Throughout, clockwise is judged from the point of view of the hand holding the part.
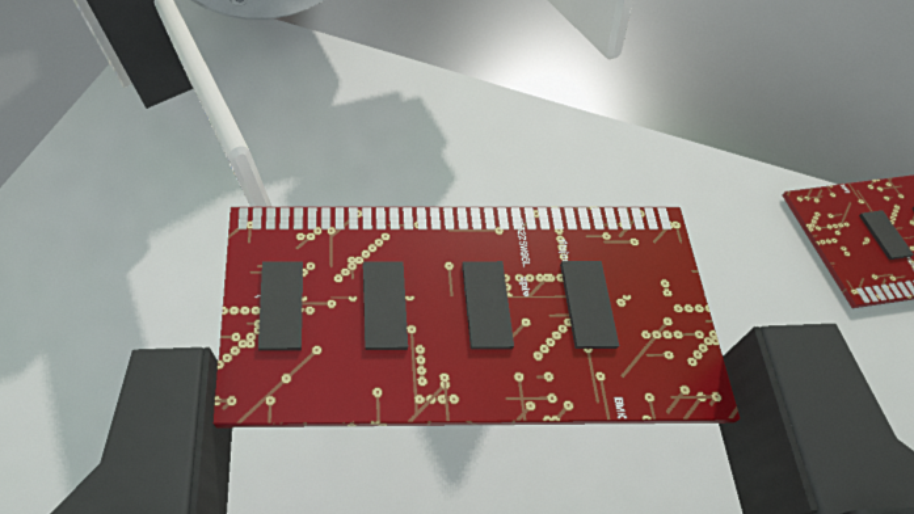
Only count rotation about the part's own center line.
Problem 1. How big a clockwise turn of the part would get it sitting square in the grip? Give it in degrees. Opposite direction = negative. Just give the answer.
-4.6
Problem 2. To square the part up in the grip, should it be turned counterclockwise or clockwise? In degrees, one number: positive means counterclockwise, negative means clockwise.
4.6
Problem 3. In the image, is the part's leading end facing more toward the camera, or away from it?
Away
